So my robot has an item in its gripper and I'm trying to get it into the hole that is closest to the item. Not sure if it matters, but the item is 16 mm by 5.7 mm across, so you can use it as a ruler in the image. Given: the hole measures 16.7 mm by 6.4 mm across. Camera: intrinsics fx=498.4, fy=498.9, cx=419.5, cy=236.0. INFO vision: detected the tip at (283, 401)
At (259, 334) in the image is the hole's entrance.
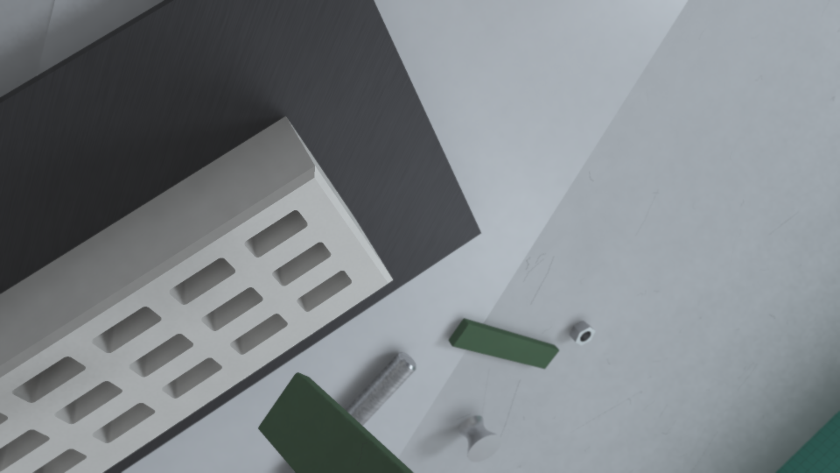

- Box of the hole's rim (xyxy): [228, 312, 289, 355]
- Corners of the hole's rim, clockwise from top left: (228, 344), (277, 312), (289, 324), (241, 355)
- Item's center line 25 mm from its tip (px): (345, 464)
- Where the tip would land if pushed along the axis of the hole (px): (265, 324)
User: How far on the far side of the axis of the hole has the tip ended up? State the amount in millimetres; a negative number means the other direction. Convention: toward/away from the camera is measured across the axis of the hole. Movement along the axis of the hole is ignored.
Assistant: -3
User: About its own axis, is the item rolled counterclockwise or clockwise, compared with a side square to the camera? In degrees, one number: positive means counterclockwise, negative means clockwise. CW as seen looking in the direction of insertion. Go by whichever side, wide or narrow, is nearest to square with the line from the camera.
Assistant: 16.9
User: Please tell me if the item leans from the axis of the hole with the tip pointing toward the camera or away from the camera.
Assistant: Away
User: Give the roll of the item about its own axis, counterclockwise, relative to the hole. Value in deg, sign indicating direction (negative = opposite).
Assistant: 11.7
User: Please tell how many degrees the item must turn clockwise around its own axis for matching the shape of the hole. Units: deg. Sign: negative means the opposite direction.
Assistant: 11.7
